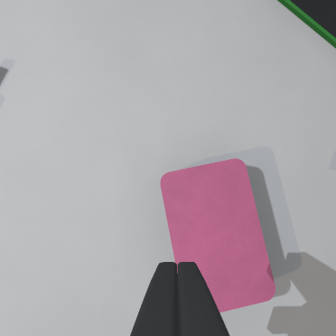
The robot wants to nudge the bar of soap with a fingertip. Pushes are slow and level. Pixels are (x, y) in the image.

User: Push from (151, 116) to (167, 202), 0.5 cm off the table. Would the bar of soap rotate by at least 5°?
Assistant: Yes.
